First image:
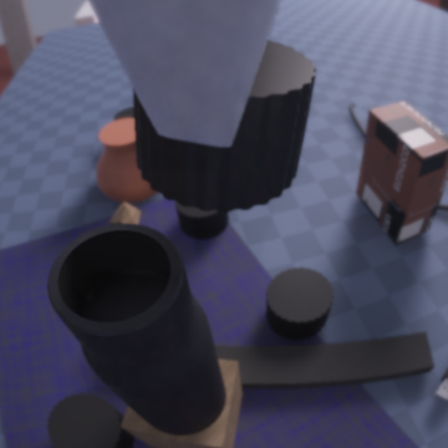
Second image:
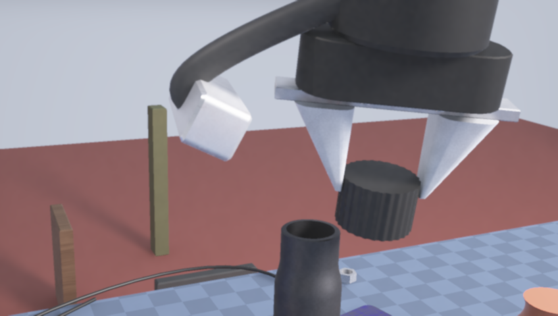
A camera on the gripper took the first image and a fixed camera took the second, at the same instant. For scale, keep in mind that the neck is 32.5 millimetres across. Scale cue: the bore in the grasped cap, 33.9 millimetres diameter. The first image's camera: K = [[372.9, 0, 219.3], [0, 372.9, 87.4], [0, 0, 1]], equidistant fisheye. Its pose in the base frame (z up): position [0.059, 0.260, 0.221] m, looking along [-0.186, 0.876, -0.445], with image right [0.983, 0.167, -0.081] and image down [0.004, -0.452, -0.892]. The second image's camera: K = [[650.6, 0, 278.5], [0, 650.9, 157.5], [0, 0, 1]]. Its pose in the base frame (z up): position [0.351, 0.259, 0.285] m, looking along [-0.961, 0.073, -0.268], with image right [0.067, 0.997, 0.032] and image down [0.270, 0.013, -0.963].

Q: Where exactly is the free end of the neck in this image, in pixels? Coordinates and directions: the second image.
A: (310, 229)
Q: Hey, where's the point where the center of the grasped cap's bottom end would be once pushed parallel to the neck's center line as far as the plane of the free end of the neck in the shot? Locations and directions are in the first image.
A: (221, 193)
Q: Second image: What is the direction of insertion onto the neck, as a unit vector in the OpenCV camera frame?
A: [-0.03, 0.96, 0.27]
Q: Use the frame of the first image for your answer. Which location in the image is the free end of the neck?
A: (112, 272)
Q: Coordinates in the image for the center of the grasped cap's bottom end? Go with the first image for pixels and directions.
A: (217, 157)
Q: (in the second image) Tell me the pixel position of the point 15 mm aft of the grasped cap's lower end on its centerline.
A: (377, 195)
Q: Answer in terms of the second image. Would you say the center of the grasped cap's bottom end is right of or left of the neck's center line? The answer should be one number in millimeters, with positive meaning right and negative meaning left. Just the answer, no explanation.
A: +32.4
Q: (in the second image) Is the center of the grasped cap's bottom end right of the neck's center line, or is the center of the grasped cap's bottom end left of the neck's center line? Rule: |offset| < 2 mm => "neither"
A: Right
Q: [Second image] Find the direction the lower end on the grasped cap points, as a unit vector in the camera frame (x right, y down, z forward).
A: [-0.10, 0.91, 0.39]
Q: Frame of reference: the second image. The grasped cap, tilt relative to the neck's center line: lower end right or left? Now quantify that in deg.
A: Left, 5 degrees
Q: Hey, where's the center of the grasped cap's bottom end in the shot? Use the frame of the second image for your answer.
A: (372, 221)
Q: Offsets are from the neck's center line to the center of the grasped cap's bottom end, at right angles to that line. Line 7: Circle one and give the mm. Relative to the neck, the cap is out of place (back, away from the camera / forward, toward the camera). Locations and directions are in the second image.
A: Forward, toward the camera, 14.2 mm
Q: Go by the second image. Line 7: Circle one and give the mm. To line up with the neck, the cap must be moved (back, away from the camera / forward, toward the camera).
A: Back, away from the camera, 14.2 mm
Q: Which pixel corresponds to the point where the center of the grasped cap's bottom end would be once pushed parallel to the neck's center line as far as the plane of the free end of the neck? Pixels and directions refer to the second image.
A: (371, 243)
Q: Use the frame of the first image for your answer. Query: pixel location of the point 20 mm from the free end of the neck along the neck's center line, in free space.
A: (85, 211)
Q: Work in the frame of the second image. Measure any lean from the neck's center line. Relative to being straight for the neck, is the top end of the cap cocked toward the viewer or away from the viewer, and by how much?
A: Toward the viewer, 7°
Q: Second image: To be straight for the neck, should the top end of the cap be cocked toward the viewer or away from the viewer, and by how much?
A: Away from the viewer, 7°
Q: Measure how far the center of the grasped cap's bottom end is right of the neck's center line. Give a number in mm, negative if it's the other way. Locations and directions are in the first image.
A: +30.5
